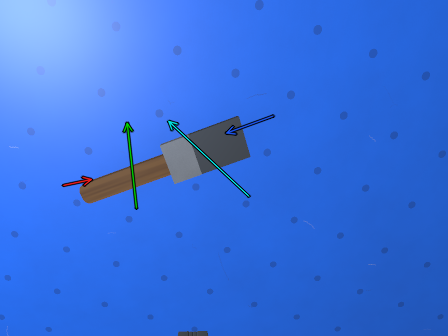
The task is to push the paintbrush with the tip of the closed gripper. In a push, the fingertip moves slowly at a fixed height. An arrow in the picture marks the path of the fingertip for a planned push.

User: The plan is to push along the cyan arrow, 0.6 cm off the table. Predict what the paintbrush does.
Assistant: It slides, and turns counterclockwise by about 40° (seen from above).
